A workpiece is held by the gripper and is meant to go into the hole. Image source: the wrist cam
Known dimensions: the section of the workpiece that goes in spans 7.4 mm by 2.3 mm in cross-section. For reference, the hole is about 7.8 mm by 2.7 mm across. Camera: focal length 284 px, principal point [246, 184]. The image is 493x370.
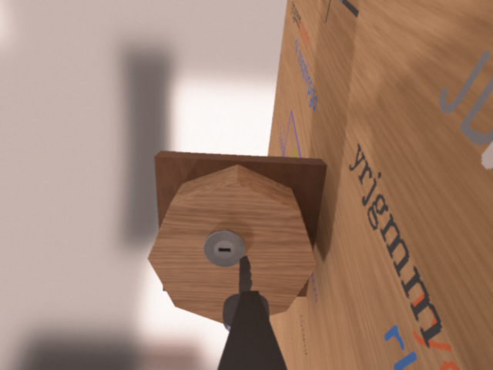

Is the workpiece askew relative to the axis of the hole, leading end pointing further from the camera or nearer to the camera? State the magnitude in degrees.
0°
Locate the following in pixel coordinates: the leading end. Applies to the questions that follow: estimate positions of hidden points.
[245, 257]
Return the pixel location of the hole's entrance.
[224, 249]
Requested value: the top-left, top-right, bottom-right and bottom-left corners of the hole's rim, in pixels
[218, 247], [230, 248], [230, 251], [218, 251]
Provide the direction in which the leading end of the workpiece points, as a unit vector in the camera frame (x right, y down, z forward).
[-0.01, -0.35, 0.94]
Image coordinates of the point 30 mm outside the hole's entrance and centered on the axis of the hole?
[220, 281]
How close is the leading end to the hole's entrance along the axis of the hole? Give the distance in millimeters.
7 mm
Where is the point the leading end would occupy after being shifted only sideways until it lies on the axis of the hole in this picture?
[223, 256]
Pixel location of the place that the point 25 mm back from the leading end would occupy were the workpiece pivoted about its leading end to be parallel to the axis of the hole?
[245, 285]
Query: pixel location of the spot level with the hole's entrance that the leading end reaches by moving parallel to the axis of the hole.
[245, 250]
